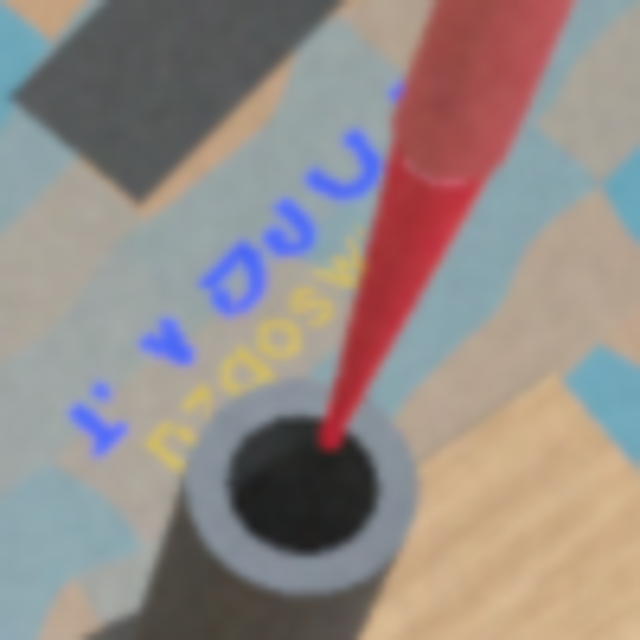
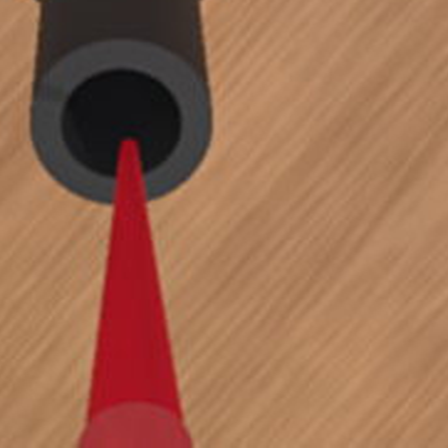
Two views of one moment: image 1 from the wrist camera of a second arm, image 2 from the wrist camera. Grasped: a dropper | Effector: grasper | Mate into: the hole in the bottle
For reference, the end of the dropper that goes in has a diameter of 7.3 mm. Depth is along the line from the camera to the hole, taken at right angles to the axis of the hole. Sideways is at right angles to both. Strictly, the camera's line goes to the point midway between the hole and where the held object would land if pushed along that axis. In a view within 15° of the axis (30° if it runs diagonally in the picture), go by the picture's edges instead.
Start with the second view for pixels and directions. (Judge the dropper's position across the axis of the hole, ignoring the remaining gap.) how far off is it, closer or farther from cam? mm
closer, 0.9 mm
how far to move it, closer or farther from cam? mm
farther, 0.9 mm
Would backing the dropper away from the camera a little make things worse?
No
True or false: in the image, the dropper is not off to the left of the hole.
True
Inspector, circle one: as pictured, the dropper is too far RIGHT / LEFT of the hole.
Right
